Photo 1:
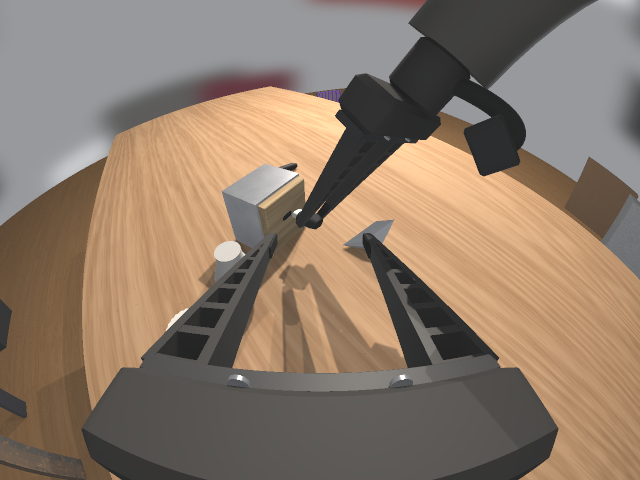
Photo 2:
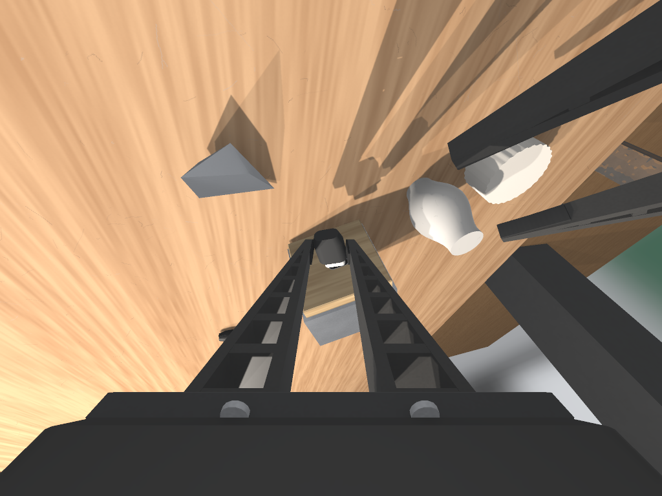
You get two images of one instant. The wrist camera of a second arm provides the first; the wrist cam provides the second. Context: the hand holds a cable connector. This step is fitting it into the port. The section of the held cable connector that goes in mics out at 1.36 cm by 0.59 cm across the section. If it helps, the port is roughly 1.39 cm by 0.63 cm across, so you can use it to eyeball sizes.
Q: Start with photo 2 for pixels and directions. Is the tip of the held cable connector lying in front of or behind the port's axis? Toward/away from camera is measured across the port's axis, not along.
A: In front
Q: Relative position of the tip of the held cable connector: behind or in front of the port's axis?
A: In front
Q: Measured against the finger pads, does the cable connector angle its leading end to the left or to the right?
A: Right
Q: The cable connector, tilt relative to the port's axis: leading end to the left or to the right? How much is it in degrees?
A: 0.5° right
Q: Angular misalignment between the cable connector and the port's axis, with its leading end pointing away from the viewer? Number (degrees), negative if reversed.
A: -5.5
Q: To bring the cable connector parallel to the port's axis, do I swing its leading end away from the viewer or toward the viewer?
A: Away
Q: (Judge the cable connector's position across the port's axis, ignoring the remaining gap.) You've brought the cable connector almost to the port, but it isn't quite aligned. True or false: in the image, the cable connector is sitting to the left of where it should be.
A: True
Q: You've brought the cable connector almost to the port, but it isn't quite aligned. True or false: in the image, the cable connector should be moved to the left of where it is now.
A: False
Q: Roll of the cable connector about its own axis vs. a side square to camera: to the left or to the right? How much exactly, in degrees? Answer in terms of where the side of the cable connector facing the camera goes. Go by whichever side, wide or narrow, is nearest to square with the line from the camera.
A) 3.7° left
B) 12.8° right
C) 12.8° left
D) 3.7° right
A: C
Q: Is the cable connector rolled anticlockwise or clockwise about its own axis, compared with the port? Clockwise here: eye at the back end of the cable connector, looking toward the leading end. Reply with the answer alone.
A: Clockwise
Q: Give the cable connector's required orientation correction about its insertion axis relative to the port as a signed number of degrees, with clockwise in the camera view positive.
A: -15.1°
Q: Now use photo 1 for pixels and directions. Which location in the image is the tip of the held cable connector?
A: (296, 212)
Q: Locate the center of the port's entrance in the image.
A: (287, 215)
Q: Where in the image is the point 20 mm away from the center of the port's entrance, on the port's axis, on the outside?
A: (303, 222)
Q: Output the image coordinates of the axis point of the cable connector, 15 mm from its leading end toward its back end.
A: (308, 218)
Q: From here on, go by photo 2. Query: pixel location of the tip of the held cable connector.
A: (335, 263)
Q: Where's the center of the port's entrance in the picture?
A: (338, 263)
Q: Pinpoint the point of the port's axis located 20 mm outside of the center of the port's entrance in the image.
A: (333, 246)
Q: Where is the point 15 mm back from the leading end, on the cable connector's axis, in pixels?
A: (330, 248)
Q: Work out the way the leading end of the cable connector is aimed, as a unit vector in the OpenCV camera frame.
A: [0.22, 0.68, 0.70]
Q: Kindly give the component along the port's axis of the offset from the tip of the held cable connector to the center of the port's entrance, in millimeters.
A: 9.9
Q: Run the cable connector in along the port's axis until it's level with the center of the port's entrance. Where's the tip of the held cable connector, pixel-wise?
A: (337, 271)
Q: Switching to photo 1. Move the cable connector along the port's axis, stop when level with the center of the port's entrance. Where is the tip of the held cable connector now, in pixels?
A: (288, 209)
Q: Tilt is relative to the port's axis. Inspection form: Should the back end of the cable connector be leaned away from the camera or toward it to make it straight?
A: The back end should be leaned 4.1° toward the camera.
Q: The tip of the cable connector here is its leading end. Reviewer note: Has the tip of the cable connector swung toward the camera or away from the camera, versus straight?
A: The tip has swung 4.1° toward the camera.
